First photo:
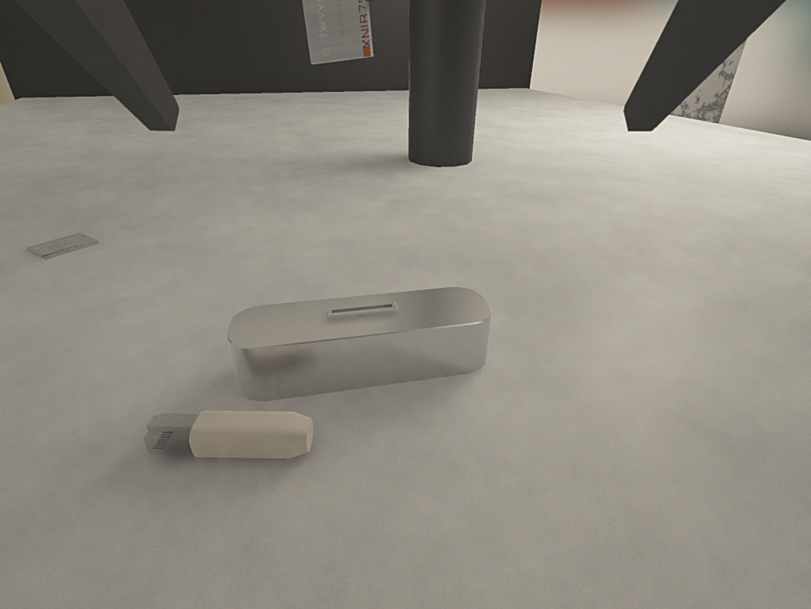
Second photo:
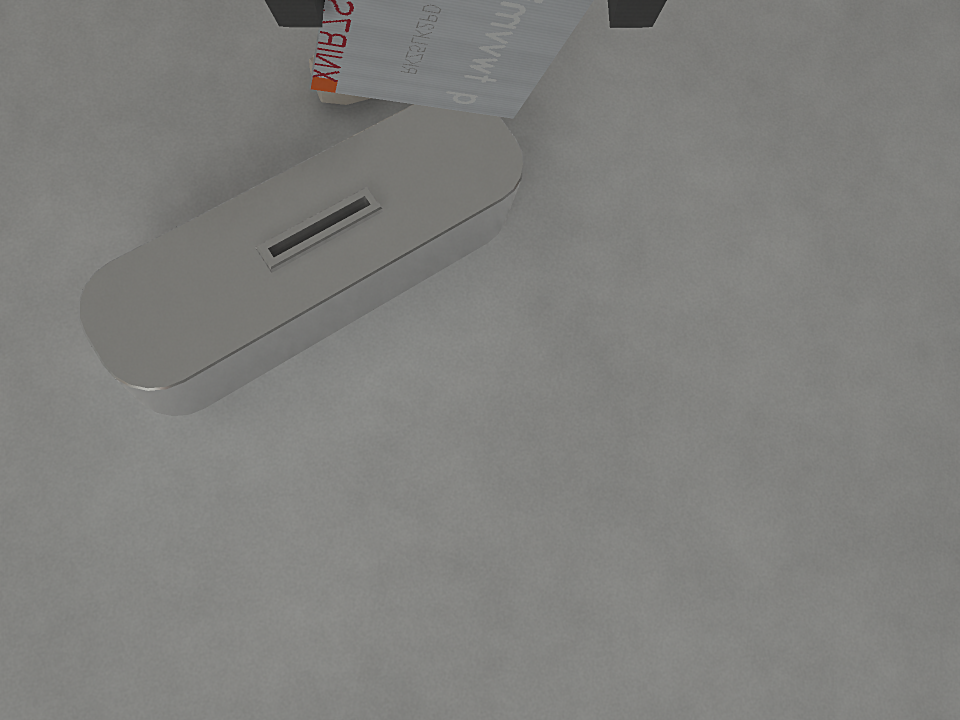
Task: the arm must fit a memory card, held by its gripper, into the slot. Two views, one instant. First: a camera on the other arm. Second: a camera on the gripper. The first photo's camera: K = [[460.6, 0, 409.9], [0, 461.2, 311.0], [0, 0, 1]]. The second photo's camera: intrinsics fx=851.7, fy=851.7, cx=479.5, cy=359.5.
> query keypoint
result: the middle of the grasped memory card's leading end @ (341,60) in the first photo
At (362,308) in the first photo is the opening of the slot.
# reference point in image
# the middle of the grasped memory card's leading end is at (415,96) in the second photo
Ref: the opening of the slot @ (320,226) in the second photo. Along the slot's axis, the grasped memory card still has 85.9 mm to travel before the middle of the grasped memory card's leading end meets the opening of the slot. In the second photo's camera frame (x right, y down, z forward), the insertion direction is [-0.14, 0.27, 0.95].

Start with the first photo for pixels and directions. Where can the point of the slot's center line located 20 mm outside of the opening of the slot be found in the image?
(360,262)

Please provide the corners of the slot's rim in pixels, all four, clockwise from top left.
(331,309), (391,303), (392,306), (331,313)

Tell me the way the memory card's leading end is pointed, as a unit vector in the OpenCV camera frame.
[0.07, 0.92, 0.40]

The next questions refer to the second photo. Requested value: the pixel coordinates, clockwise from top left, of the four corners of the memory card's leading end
(311,73), (513,103), (512,119), (310,90)

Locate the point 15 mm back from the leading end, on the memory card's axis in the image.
(444,26)

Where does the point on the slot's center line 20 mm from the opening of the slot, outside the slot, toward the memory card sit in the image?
(315,182)

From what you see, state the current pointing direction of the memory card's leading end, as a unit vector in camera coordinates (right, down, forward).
[-0.27, 0.18, 0.95]

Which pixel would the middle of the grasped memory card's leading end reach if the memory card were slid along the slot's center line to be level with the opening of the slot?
(389,325)

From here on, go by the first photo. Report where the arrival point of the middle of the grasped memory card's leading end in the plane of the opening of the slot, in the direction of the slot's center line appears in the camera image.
(352,278)

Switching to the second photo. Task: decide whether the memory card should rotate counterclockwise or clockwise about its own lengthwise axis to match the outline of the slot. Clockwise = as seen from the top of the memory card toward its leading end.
counterclockwise

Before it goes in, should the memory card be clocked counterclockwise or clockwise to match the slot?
counterclockwise

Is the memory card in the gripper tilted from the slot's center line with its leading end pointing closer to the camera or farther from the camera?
farther

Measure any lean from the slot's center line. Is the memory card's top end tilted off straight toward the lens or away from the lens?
Toward the lens, 6 degrees.

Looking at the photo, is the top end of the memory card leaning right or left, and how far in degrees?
Right, 7°

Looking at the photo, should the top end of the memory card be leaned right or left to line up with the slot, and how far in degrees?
Left, 7°

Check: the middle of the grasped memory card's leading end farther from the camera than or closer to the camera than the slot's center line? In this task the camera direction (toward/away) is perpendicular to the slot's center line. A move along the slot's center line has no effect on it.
closer

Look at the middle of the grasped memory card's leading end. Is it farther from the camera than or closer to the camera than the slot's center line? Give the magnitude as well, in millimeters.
closer, 22.9 mm
